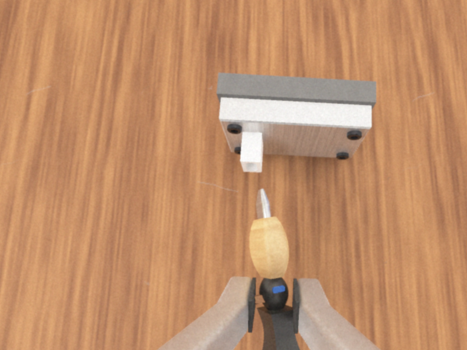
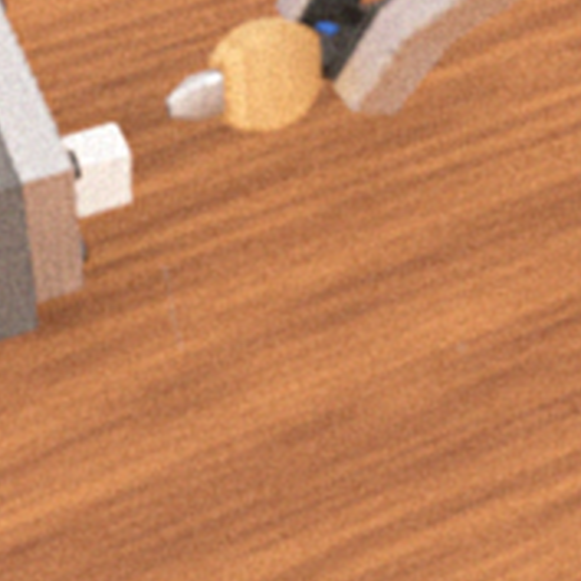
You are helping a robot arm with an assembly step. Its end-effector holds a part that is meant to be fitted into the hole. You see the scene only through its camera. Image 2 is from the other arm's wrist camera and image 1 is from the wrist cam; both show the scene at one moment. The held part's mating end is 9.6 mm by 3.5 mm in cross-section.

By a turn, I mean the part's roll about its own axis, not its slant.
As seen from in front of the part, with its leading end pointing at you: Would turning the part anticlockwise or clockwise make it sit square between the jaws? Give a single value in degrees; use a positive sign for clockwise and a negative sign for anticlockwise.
22
